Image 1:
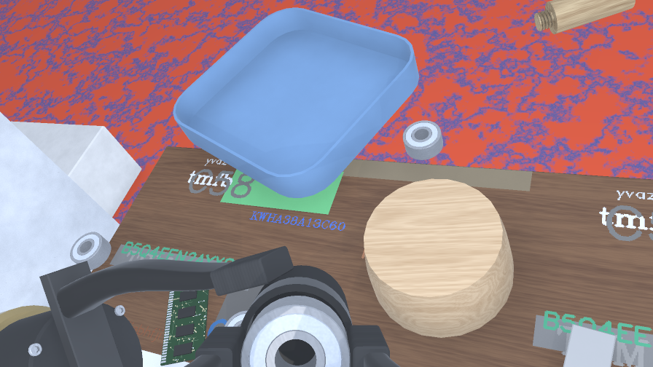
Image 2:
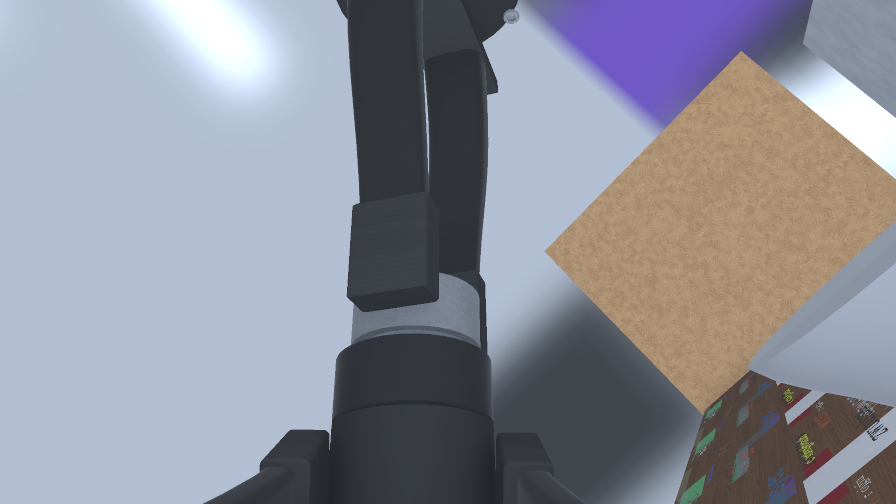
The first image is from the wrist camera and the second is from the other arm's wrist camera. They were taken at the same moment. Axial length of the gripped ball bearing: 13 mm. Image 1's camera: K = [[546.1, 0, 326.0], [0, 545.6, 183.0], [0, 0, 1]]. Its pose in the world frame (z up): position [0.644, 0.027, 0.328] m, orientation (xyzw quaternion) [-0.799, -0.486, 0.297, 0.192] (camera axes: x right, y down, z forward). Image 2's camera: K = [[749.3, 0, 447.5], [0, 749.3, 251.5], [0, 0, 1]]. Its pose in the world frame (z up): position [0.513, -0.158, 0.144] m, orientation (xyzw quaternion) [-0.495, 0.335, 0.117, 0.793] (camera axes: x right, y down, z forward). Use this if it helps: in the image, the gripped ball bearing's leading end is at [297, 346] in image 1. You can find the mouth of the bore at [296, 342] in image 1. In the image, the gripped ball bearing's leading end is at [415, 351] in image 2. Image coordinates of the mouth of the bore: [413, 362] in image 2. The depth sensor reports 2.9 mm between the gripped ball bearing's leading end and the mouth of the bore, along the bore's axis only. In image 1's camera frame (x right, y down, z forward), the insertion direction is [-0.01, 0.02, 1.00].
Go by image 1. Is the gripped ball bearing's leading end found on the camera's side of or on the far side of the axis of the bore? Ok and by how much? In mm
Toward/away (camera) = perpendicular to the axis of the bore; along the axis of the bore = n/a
far side, 0.2 mm
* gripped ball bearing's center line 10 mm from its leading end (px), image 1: [296, 356]
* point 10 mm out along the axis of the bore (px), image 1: [294, 352]
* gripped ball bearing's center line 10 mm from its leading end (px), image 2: [416, 311]
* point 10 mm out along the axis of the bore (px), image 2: [414, 322]
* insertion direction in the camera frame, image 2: [0.01, 0.87, -0.49]
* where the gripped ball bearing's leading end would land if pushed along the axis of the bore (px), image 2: [415, 363]
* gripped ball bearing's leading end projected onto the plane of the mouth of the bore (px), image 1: [297, 343]
